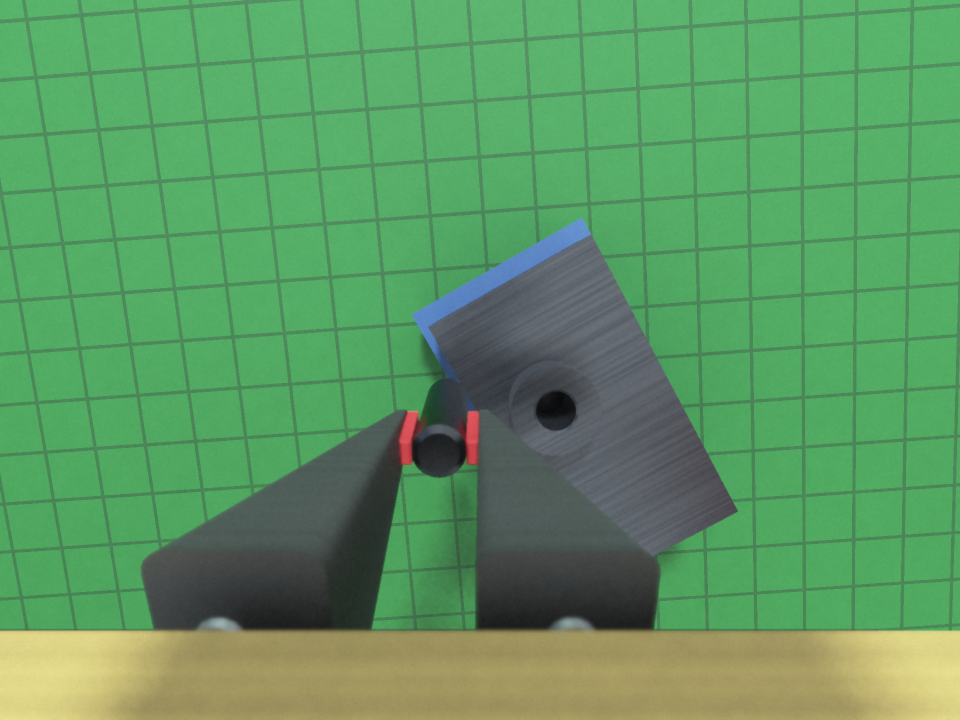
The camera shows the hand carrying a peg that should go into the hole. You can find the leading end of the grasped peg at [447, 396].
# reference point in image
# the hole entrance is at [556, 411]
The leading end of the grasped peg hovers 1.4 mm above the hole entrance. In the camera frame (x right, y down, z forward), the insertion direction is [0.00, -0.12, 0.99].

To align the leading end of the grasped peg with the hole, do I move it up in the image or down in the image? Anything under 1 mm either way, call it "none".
Down
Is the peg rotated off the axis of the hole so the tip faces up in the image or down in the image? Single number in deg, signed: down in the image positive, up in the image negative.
-2.3
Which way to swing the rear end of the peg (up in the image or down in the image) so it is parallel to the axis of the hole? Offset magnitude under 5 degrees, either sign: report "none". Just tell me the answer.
none
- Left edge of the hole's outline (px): [536, 411]
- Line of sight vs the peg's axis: 12.7 degrees
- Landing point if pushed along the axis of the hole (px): [447, 395]
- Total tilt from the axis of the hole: 2.7 degrees
